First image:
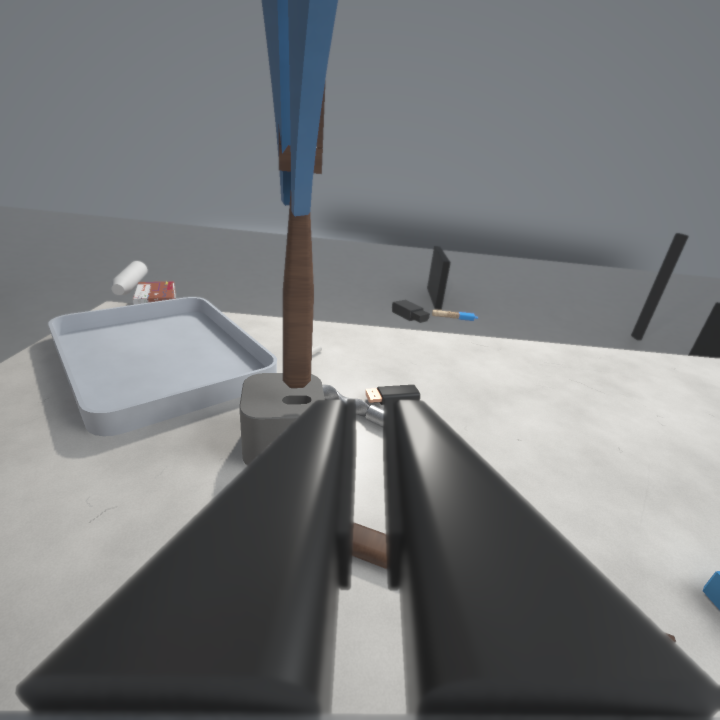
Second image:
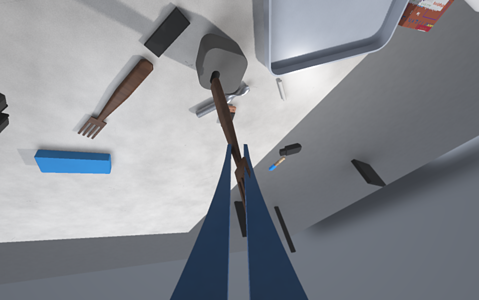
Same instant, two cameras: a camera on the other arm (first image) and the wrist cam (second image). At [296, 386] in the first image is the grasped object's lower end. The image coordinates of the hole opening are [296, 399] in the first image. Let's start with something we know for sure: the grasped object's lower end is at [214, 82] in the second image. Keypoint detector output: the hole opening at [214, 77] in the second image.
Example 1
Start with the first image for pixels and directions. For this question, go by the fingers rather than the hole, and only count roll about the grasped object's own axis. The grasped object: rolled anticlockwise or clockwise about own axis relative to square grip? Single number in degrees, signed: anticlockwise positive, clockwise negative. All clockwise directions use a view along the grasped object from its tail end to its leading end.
-20
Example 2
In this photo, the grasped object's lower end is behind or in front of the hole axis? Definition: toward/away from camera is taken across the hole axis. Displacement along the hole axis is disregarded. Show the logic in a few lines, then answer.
The first image: leading end at [296, 386], hole at [296, 399]
The second image: leading end at [214, 82], hole at [214, 77]
Let g be the gap along the axis, d the offset away from the first image's camera, and s the offset to the right in the first image
s ≈ -0.2 mm
In the first image it looks 7.7 mm out along the axis: 0.83 g + 0.56 d = 7.7
In the second image it looks -2.0 mm across the axis (right is positive): 0.81 d - 0.58 s = -2.0
Solving: g = 11.0 mm, d = -2.6 mm
Answer: in front
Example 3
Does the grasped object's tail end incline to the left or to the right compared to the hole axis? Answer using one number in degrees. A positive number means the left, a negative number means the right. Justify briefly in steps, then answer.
Leading end at [296, 386]
50 mm back along its center line: [298, 301]
If it were straight, that would be at [298, 301]
The difference has a component of 0.0 px to the left
At about 2.01 px/mm, that's 0.0 / 2.01 = 0.0 mm
Its tail end leans asin(0.0 / 50) = 0° that way
Answer: 0
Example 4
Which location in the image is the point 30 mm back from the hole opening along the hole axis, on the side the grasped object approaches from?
[297, 354]
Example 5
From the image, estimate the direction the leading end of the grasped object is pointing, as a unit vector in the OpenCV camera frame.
[-0.09, 0.88, 0.46]
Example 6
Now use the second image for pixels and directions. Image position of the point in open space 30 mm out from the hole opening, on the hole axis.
[219, 93]
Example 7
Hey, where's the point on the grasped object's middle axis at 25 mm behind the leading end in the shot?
[218, 96]
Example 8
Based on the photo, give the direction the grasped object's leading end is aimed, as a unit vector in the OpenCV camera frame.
[-0.25, -0.76, 0.61]
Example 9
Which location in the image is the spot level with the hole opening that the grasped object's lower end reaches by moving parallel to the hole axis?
[212, 77]
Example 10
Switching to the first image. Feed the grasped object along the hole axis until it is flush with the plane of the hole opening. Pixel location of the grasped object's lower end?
[296, 402]
